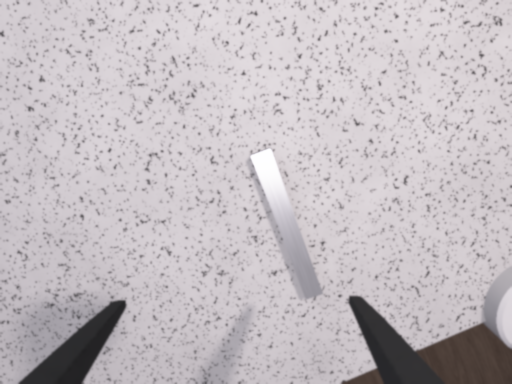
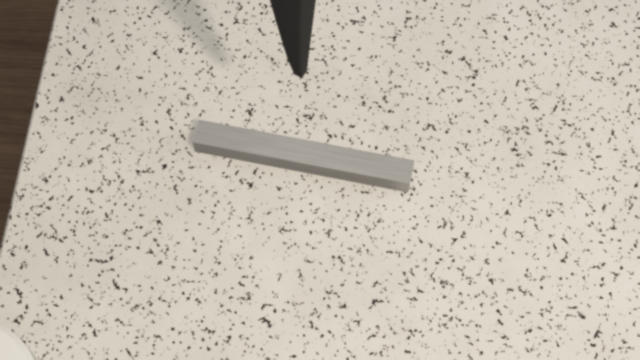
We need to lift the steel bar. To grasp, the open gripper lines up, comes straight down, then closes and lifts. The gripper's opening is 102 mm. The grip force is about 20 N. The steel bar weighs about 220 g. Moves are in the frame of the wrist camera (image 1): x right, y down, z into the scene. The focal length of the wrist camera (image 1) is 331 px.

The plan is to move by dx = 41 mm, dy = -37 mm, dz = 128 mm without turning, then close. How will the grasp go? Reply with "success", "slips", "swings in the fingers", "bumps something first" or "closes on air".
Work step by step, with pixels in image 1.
Open fingertips: (234, 208) and (355, 206)
Their height above the table: 5 mm
Way in: clear.
The fingers overlap it by 8 mm from their tips.
Width at the pads: 17 mm
Once gripped, the pads press on it about 10° from head-on.
Weight: about 220 g
Center of mass: (288, 225), 16 mm horizontally from the middle of where it's gripped
The pads can hold that.
Answer: success

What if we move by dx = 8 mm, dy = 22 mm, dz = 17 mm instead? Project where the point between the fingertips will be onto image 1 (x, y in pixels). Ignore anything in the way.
(254, 334)

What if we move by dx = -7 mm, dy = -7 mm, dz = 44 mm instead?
(230, 265)

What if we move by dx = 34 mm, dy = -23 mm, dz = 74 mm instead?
(293, 232)
